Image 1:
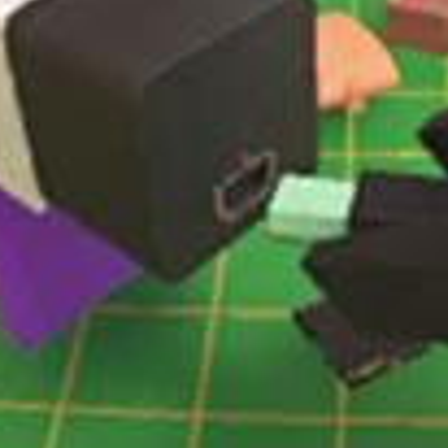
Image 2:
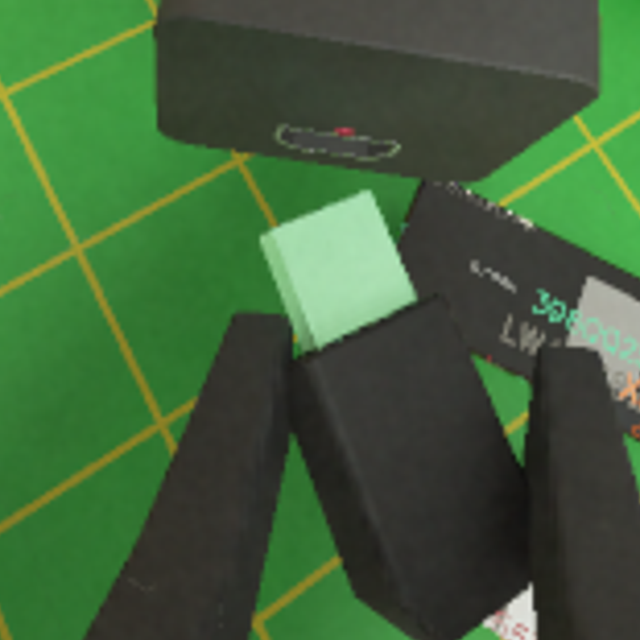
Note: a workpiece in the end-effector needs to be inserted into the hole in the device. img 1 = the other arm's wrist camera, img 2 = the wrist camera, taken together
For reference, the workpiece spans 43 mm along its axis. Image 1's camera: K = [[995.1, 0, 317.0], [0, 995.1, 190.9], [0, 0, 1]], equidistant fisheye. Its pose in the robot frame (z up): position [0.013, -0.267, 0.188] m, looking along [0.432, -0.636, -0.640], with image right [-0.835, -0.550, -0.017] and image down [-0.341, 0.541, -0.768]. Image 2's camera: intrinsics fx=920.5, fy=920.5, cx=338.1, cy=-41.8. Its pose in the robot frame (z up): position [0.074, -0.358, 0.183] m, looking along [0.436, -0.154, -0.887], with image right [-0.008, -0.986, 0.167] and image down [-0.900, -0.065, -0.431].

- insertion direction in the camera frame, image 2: [0.11, -0.89, 0.45]
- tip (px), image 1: [275, 210]
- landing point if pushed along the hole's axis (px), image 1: [238, 189]
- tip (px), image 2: [310, 215]
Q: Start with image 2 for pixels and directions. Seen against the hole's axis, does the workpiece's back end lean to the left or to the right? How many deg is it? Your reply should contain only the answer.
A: 30° right
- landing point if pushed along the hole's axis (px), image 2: [319, 140]
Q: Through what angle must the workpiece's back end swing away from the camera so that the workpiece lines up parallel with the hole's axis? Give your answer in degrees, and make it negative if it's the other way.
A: -6
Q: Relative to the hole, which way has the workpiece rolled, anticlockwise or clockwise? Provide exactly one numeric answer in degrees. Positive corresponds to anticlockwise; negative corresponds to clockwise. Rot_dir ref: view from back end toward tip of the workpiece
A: -14
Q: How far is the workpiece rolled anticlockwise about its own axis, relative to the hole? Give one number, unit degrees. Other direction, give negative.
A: -14
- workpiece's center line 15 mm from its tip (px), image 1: [358, 220]
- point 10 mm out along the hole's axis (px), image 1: [286, 209]
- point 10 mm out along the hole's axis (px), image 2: [325, 226]
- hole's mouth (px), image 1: [246, 187]
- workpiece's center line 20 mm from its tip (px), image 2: [379, 385]
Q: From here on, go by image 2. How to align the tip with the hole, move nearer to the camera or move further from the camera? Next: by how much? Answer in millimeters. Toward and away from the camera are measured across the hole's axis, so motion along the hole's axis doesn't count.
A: 1 mm further
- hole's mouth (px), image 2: [334, 144]
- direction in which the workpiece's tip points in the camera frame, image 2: [-0.40, -0.86, 0.32]
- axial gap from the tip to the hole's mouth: 9 mm
